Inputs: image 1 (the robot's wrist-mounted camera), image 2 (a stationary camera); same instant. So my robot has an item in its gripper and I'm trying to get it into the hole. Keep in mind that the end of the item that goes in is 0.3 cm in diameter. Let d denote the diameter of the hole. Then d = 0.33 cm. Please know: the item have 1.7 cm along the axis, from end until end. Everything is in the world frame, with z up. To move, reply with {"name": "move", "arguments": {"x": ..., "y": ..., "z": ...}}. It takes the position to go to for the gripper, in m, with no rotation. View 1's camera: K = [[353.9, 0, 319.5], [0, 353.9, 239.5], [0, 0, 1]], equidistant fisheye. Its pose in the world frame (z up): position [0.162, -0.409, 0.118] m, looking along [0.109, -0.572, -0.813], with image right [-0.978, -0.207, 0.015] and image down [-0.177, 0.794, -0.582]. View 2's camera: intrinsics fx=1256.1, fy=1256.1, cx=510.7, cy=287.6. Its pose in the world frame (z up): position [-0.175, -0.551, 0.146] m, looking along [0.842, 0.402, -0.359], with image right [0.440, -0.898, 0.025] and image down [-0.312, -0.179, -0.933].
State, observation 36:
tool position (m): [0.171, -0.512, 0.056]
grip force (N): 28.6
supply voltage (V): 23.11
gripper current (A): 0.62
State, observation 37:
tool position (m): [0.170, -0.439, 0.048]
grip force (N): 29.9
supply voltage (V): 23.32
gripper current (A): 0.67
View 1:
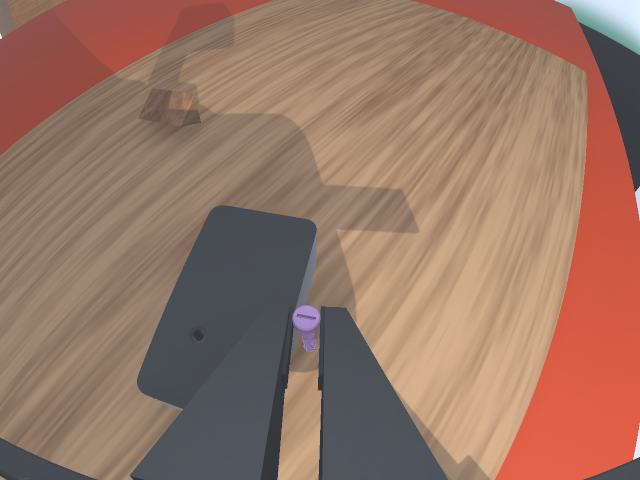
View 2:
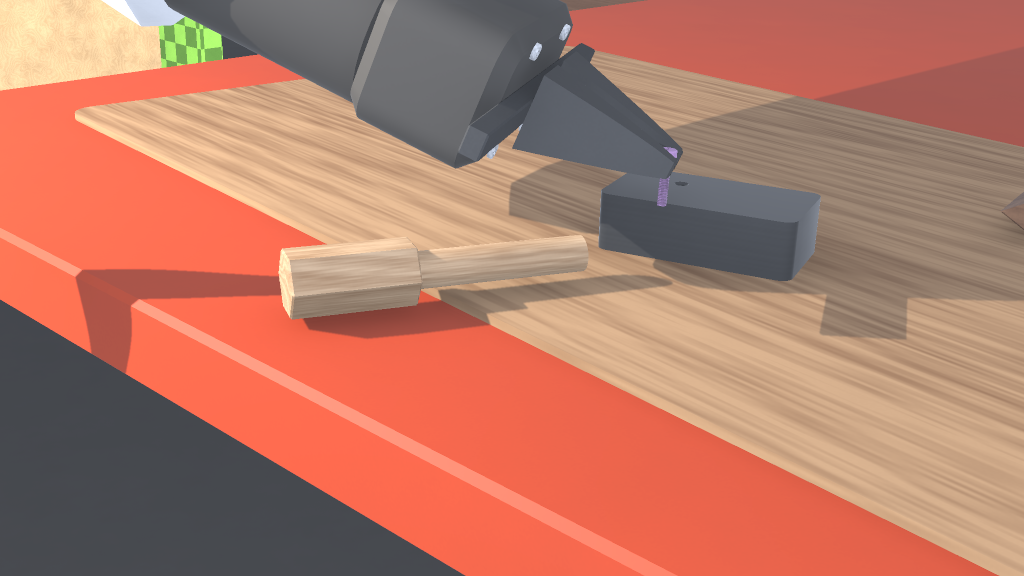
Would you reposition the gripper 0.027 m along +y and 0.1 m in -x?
{"name": "move", "arguments": {"x": 0.070, "y": -0.412, "z": 0.048}}

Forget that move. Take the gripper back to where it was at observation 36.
{"name": "move", "arguments": {"x": 0.171, "y": -0.512, "z": 0.056}}
